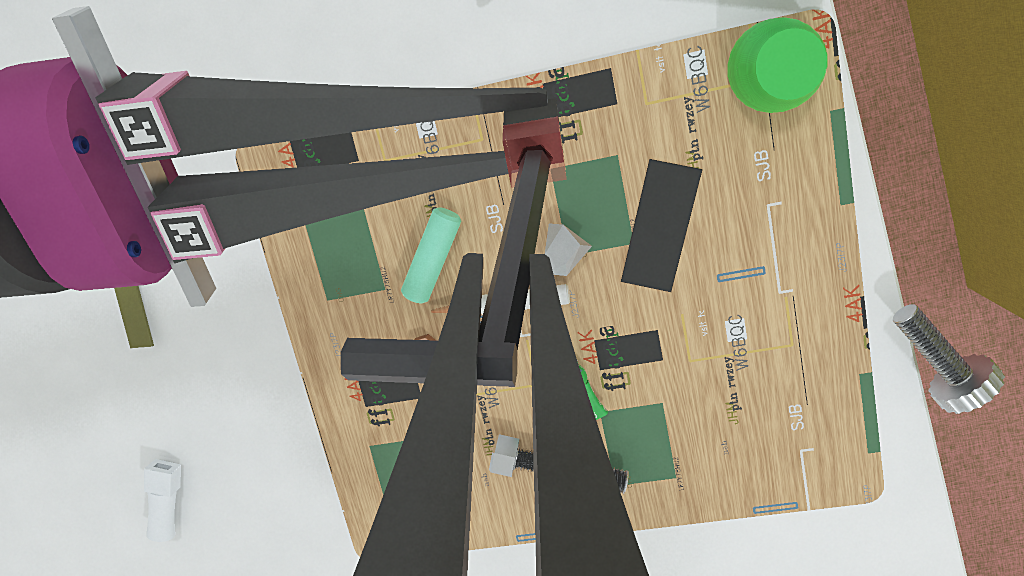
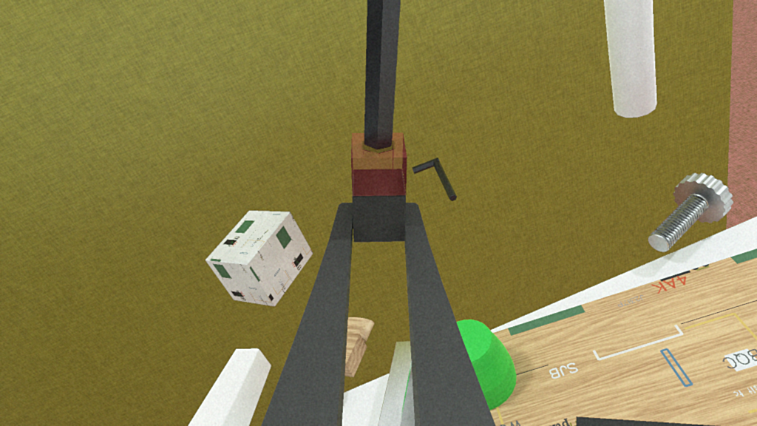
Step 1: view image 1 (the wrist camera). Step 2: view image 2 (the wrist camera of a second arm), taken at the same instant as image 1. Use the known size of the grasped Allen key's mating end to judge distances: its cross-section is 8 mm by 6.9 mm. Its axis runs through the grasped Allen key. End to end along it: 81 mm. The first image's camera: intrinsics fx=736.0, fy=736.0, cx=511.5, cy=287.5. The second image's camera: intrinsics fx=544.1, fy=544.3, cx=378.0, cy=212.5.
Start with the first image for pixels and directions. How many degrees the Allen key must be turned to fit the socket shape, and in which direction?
6° counterclockwise
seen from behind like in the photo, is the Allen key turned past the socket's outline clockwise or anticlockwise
clockwise
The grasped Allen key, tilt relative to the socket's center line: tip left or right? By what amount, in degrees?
7 degrees right
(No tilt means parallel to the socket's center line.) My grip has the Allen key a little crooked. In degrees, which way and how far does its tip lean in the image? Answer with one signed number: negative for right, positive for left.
-7°
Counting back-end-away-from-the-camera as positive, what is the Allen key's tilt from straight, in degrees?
3 degrees
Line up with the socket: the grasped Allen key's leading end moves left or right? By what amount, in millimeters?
0.2 mm left
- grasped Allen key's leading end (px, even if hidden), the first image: (535, 161)
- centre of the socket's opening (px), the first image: (534, 160)
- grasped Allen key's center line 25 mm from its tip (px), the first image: (525, 211)
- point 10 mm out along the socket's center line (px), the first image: (535, 177)
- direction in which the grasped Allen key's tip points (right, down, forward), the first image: [0.12, -0.60, 0.79]
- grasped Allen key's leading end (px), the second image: (378, 142)
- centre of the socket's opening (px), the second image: (378, 144)
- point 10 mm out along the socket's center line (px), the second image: (378, 107)
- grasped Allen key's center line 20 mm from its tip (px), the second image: (381, 68)
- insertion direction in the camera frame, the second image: [0.00, 0.85, 0.53]
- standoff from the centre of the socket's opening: 0.6 mm
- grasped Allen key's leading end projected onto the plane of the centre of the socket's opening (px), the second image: (378, 144)
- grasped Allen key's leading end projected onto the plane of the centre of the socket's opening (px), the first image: (535, 160)
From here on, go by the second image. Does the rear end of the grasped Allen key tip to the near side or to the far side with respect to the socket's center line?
near side
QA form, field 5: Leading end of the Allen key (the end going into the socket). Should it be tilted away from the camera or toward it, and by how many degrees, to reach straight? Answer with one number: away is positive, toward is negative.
-7°
